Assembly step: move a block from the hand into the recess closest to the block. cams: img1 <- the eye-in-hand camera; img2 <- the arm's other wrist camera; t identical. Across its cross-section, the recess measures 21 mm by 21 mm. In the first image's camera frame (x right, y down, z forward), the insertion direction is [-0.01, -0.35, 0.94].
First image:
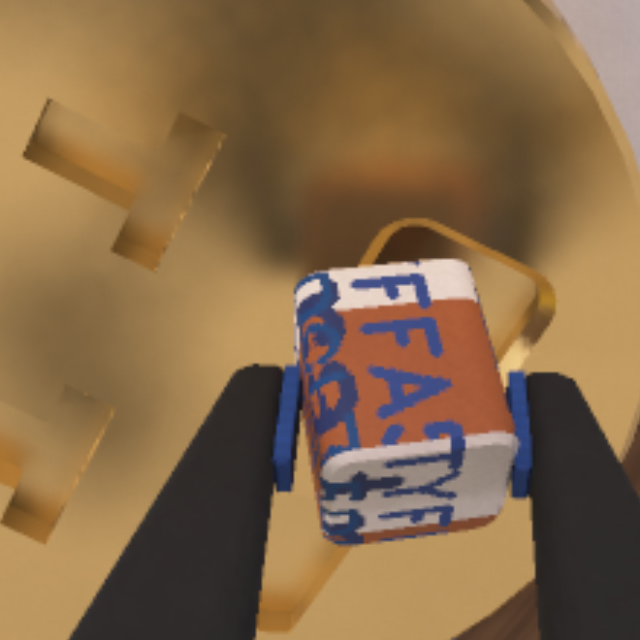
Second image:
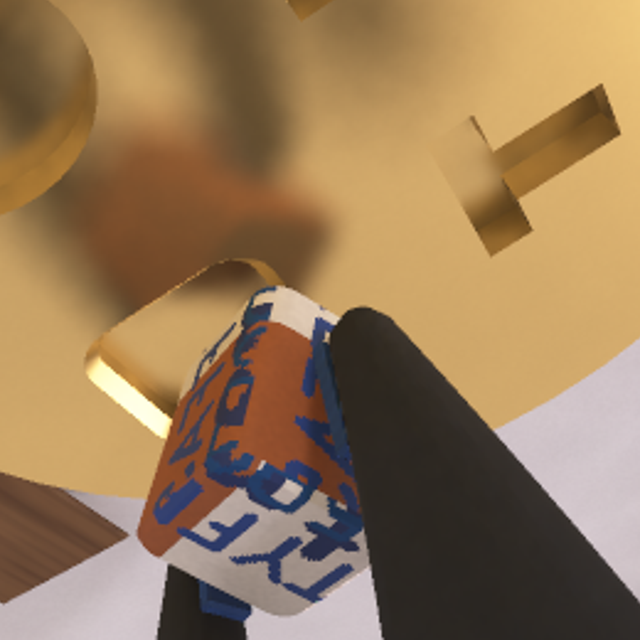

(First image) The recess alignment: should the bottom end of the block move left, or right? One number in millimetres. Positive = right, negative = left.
7
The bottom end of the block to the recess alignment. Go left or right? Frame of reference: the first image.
Right
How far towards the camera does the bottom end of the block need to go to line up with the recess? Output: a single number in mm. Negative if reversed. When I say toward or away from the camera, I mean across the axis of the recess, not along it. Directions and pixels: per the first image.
-6
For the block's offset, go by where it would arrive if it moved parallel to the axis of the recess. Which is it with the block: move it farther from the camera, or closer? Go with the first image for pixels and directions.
Move it farther from the camera, 6 mm.
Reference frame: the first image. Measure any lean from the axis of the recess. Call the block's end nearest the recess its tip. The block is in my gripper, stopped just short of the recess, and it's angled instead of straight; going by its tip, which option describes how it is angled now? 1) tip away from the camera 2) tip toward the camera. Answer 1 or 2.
2
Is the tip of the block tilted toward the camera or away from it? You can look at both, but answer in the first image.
toward
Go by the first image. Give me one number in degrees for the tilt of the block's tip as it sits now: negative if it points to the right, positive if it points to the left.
+9°
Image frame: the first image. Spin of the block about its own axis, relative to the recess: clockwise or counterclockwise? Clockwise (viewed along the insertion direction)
Counterclockwise
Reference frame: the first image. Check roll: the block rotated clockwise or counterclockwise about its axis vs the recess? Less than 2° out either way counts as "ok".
Counterclockwise
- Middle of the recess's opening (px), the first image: (436, 325)
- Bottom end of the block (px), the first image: (379, 315)
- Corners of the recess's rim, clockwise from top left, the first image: (403, 221), (553, 294), (466, 419), (321, 353)
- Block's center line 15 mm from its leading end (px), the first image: (402, 423)
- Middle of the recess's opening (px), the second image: (212, 358)
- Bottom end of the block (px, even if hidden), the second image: (298, 370)
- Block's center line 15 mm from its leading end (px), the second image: (276, 473)
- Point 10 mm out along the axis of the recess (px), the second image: (232, 422)
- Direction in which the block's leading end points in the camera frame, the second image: [0.26, -0.67, 0.69]
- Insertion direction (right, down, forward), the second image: [-0.17, -0.70, 0.70]
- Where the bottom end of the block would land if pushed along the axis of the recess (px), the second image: (281, 326)
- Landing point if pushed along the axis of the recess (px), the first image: (379, 285)
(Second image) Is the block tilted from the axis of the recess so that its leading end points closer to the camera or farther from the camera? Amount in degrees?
9° farther
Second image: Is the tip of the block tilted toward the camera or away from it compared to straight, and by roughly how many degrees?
Away from the camera, 9°
